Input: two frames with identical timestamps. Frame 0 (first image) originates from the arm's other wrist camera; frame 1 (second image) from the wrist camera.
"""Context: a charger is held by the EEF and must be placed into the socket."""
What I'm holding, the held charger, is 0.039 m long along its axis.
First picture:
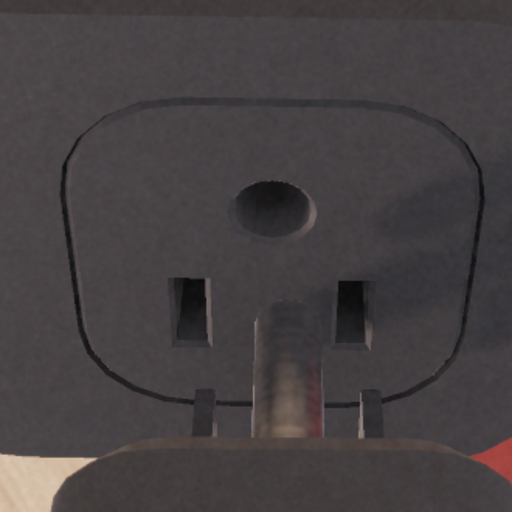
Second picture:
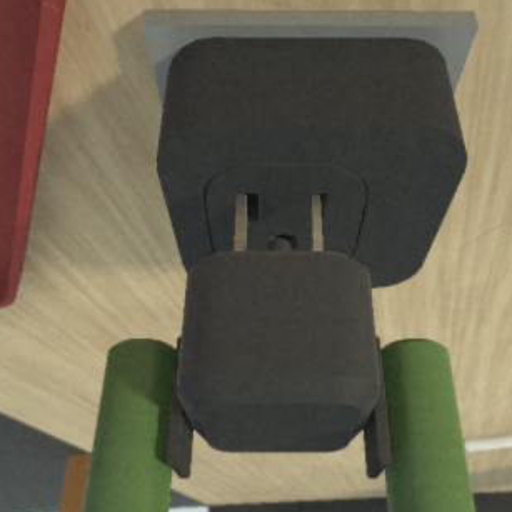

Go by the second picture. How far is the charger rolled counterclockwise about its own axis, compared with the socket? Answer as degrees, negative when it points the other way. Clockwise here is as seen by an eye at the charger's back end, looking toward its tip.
1
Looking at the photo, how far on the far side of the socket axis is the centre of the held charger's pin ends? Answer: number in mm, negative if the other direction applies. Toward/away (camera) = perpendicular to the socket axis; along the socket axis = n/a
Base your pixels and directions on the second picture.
-6.1
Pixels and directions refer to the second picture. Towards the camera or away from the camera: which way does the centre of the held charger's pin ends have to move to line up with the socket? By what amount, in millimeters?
Away, 6.1 mm
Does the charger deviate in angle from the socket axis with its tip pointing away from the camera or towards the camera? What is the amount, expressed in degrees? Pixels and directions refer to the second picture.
0 deg
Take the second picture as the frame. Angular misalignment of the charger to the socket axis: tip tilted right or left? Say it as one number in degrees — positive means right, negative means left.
0
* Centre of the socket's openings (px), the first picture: (271, 269)
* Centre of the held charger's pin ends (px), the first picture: (288, 369)
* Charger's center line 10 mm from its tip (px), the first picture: (287, 485)
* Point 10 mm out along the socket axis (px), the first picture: (268, 375)
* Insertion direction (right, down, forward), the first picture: [0.01, -0.60, 0.80]
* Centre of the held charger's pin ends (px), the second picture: (278, 224)
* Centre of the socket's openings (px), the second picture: (284, 225)
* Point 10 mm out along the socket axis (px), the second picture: (285, 267)
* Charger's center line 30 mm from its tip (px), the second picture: (278, 374)
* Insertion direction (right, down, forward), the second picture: [-0.01, -0.90, 0.44]
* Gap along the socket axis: 4.5 mm
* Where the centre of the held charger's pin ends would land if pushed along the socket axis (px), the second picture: (278, 205)
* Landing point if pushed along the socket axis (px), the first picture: (288, 323)
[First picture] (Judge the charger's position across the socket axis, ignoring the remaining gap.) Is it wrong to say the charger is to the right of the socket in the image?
No
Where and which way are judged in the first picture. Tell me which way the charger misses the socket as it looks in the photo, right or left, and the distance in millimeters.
Right, 1.4 millimeters
